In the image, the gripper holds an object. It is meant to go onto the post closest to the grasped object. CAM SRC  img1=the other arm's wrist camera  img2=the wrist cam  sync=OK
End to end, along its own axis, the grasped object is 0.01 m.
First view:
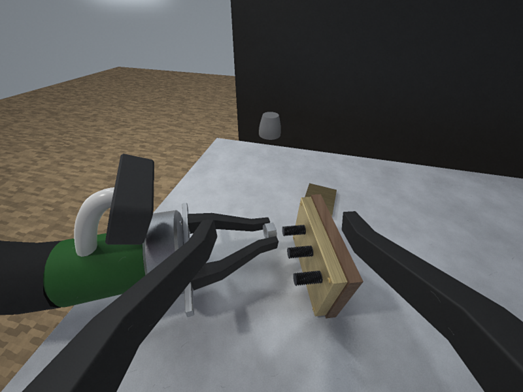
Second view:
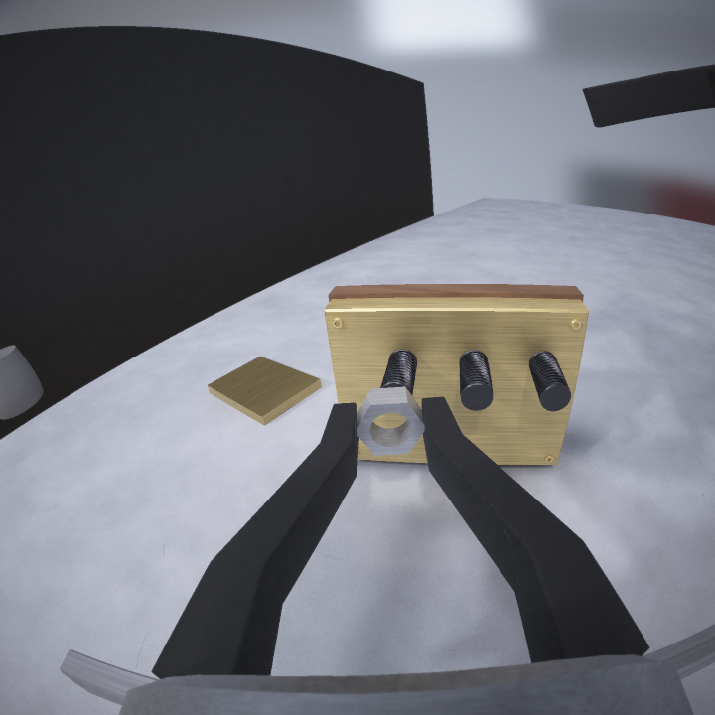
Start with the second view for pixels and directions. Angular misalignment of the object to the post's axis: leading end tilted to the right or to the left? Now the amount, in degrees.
9° left
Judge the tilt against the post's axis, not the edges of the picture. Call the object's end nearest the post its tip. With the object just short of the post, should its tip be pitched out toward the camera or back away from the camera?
Out toward the camera
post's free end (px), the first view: (283, 231)
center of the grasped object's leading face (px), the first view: (273, 231)
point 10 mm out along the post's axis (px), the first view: (274, 232)
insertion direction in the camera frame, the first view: [0.99, -0.06, 0.10]
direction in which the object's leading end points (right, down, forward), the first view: [0.95, -0.13, 0.27]
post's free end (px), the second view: (395, 396)
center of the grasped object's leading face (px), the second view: (389, 412)
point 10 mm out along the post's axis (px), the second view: (391, 413)
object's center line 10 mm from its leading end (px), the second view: (390, 430)
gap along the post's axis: 10.7 mm
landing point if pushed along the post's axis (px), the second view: (393, 394)
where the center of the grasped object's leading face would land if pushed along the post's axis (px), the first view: (282, 230)
